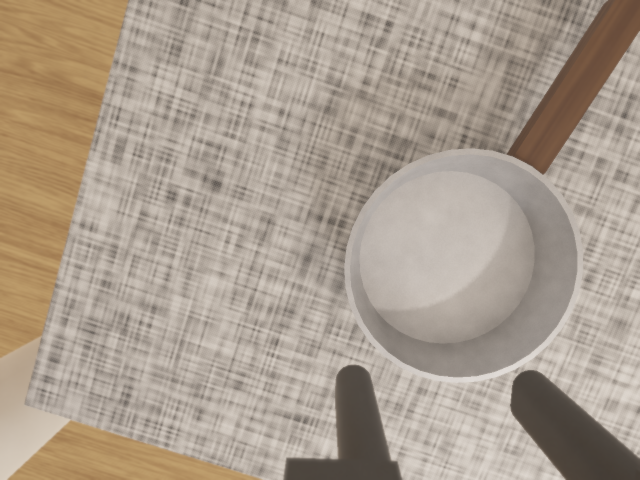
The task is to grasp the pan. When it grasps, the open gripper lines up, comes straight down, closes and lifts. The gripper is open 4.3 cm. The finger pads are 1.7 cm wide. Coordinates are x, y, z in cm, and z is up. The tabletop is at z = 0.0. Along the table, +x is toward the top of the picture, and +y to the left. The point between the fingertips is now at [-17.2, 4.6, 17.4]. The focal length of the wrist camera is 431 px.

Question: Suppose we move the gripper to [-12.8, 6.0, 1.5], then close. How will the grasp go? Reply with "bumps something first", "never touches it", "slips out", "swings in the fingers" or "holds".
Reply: swings in the fingers

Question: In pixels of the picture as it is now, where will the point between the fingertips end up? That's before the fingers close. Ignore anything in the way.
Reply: [356, 214]
